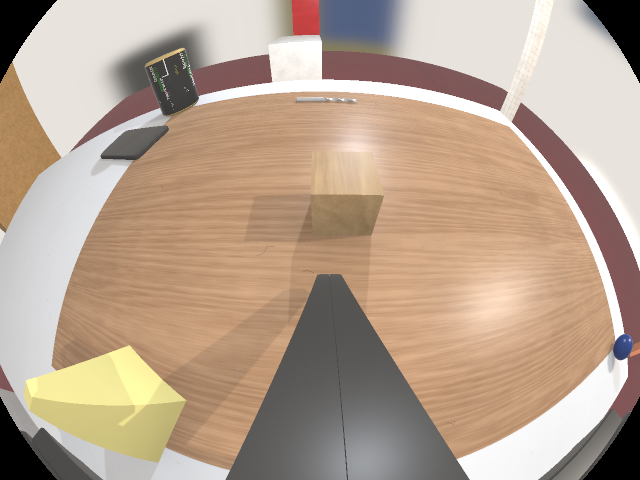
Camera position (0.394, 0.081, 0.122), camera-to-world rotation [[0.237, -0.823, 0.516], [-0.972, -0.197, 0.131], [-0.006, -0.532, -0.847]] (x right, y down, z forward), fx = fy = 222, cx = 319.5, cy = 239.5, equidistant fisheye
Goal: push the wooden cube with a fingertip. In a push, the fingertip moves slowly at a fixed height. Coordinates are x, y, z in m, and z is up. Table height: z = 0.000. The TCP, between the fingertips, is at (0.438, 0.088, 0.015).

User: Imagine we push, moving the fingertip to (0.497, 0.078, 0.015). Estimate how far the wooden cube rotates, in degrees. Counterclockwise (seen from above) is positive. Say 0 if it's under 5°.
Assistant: 27

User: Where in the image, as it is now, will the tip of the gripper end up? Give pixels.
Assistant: (362, 198)

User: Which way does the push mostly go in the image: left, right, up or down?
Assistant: up

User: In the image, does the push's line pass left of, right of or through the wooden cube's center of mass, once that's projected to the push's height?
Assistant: Right of it
